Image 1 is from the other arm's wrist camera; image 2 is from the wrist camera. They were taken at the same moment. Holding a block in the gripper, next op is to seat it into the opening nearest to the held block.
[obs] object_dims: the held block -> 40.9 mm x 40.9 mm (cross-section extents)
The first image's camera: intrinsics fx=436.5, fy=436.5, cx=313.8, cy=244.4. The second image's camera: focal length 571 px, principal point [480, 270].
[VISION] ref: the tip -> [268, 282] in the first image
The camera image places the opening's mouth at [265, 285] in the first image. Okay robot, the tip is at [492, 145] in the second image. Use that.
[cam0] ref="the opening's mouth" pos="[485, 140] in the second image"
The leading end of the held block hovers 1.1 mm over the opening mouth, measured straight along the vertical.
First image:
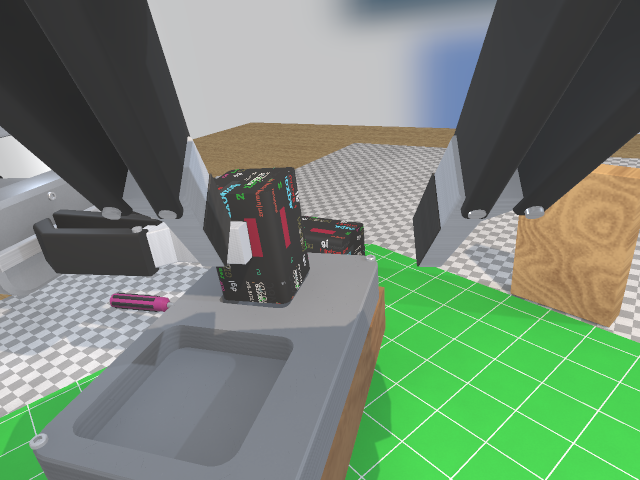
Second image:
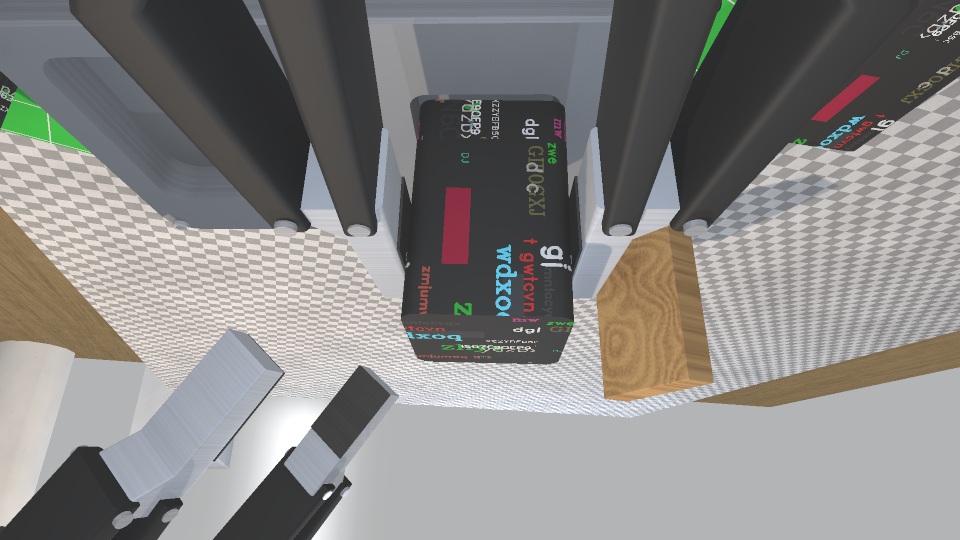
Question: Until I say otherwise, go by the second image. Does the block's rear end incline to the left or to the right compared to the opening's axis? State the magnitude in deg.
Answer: Left, 1 degree
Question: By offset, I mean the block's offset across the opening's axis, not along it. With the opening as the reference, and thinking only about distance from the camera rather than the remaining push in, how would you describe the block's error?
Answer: Further from the camera than the target
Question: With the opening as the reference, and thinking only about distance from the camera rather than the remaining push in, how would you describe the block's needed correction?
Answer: Closer to the camera
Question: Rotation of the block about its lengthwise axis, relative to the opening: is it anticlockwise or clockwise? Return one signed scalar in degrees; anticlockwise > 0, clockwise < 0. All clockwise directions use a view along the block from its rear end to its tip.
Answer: 0
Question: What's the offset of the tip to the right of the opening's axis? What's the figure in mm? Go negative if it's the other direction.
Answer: 2.0
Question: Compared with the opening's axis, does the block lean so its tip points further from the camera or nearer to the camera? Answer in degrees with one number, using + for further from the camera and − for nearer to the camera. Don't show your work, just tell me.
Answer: 2
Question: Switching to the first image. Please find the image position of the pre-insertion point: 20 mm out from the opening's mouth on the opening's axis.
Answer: [260, 255]
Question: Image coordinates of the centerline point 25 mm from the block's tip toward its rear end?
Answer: [260, 244]
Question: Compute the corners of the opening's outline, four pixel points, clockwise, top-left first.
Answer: [248, 266], [310, 270], [286, 309], [216, 302]
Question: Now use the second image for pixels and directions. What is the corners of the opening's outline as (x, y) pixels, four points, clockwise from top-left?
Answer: [407, 94], [562, 94], [547, 177], [424, 178]
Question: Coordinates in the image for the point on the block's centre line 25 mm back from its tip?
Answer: [490, 216]
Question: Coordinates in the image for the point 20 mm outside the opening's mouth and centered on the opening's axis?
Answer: [485, 197]
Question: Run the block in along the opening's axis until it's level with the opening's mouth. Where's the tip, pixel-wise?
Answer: [492, 142]
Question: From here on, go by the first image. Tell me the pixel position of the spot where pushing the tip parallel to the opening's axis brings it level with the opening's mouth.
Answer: [268, 284]
